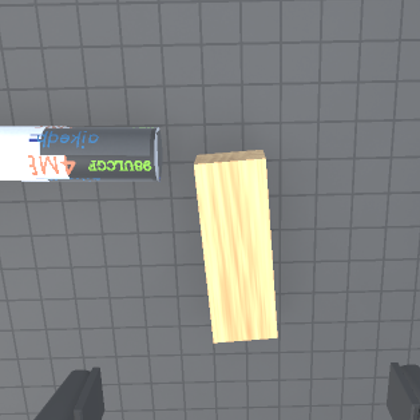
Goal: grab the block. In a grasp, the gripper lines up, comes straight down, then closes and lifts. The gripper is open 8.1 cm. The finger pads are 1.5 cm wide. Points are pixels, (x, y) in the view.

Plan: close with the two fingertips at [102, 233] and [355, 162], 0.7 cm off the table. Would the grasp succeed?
Yes
